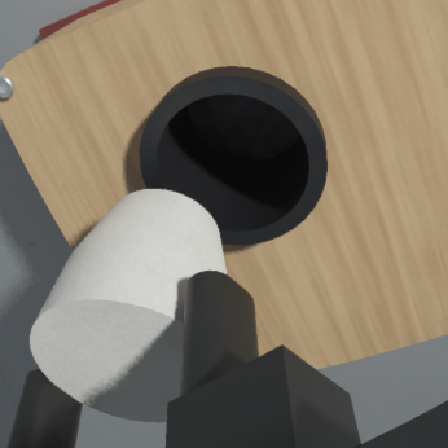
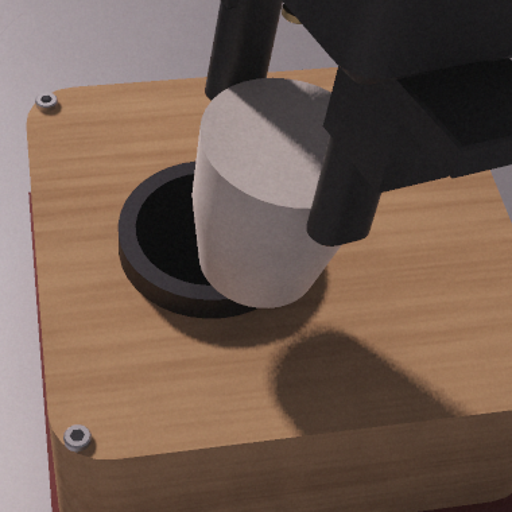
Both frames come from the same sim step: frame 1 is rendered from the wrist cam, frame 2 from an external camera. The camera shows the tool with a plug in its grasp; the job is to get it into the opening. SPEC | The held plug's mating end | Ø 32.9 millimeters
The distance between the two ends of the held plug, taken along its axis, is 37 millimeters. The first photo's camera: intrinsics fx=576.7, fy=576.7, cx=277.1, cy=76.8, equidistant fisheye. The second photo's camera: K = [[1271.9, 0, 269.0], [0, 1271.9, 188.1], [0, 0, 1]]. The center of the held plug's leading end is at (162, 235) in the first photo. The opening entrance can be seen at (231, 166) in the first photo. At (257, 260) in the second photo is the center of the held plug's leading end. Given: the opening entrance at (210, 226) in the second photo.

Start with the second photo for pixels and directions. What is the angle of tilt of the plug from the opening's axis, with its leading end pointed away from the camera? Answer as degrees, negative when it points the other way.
-1
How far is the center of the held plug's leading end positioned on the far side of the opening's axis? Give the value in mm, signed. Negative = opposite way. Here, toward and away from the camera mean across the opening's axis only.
-16
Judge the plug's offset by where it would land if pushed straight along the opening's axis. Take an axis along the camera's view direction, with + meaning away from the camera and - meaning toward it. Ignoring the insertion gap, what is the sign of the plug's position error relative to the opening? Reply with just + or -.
-
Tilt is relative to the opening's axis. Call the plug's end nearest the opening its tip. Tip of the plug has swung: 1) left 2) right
1
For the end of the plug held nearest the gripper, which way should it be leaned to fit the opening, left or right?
left
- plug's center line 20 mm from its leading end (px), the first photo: (144, 301)
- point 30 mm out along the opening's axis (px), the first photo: (211, 244)
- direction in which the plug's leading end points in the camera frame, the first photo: [0.02, -0.41, 0.91]
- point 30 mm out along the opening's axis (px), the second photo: (214, 132)
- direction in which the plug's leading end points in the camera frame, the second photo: [-0.18, 0.67, 0.72]
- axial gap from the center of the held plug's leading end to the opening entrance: 9 mm
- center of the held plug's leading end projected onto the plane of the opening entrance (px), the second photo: (255, 286)
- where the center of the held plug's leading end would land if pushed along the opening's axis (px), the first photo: (171, 214)
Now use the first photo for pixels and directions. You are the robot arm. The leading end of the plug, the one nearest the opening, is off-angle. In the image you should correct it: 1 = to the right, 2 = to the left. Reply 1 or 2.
1
